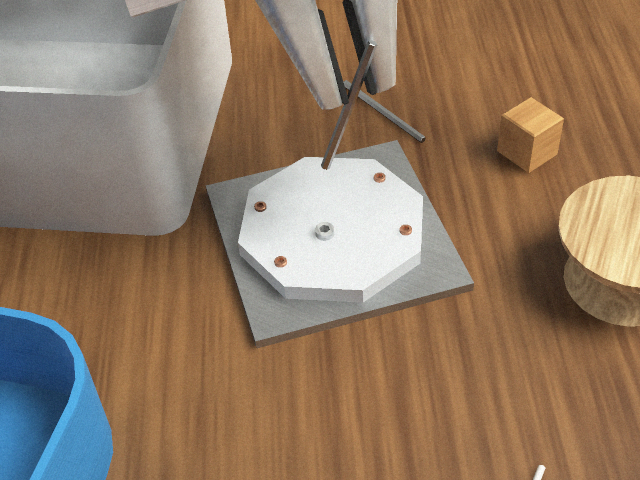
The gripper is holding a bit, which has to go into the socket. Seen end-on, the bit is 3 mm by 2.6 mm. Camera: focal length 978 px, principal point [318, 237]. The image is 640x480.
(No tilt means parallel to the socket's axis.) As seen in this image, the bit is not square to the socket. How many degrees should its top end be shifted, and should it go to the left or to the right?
20 degrees, to the left
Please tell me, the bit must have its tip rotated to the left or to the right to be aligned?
To the right.
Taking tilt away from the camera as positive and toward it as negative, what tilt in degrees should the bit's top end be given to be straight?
-6°
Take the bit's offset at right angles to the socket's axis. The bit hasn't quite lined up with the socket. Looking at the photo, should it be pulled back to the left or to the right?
It should be pulled back to the left.
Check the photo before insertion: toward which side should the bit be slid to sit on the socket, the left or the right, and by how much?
The left, 1.3 mm
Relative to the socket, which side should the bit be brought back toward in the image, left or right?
Left
